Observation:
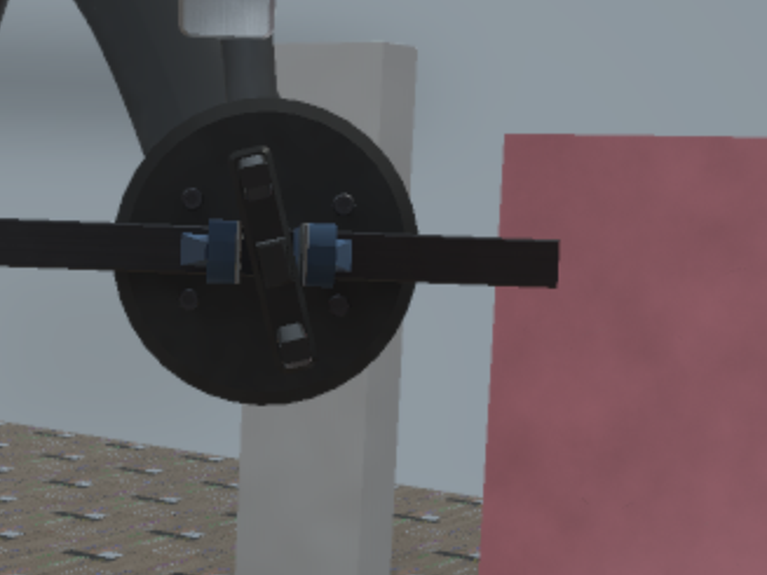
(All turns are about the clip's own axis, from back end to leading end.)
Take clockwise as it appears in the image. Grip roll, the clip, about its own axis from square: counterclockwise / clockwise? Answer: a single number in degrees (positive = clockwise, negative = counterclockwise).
-15
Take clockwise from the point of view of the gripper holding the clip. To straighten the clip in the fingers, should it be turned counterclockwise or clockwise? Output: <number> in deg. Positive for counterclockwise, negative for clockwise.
15
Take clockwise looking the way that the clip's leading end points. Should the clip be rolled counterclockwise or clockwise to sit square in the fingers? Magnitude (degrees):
counterclockwise, 15°
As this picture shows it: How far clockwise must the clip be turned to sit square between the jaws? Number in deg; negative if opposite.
15
